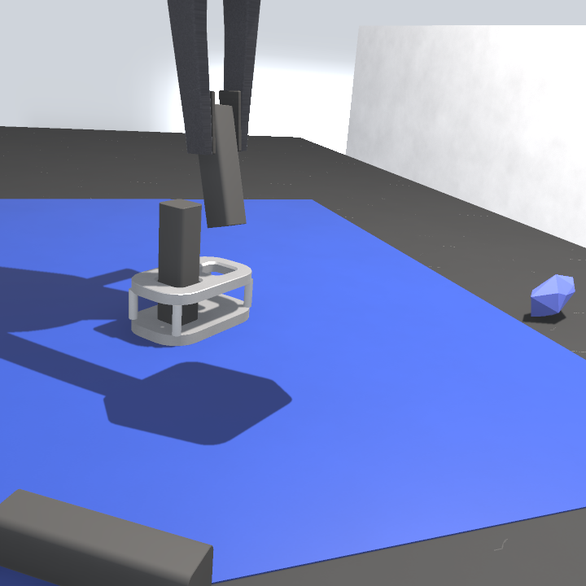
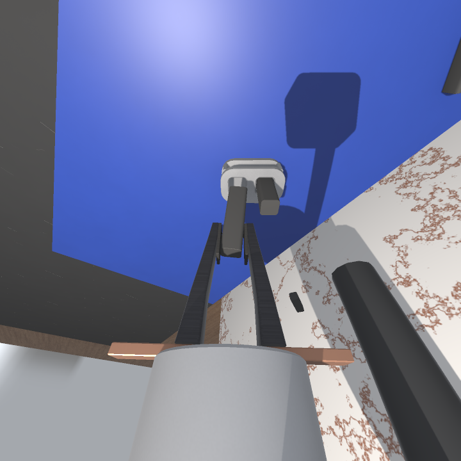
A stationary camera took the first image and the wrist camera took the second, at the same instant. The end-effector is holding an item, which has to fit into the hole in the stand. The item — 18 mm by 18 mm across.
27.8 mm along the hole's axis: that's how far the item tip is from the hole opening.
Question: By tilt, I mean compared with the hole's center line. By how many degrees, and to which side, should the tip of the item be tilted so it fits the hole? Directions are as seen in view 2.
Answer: 6° to the left
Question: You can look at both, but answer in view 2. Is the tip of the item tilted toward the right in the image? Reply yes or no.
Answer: yes
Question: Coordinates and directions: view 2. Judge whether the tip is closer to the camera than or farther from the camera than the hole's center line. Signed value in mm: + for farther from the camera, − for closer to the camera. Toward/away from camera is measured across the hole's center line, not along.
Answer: -7.9
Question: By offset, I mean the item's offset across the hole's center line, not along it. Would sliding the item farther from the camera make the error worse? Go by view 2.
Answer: No
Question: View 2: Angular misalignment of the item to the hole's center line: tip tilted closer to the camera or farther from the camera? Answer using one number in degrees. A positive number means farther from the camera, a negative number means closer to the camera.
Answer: -17
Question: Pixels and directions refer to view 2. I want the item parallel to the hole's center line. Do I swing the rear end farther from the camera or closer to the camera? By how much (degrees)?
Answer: Closer, 17 degrees
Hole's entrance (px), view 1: x=215, y=268
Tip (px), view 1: x=227, y=225
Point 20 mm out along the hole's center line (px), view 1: x=216, y=236
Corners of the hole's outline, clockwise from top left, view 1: x=191, y=267, x=213, y=261, x=238, y=268, x=217, y=275
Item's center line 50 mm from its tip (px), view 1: x=216, y=139
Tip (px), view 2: x=238, y=192
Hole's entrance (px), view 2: x=237, y=186
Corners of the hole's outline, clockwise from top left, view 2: x=228, y=178, x=246, y=178, x=245, y=193, x=229, y=193
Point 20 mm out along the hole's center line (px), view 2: x=237, y=195
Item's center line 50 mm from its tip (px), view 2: x=233, y=235
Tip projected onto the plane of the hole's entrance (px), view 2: x=238, y=179
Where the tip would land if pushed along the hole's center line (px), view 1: x=224, y=271
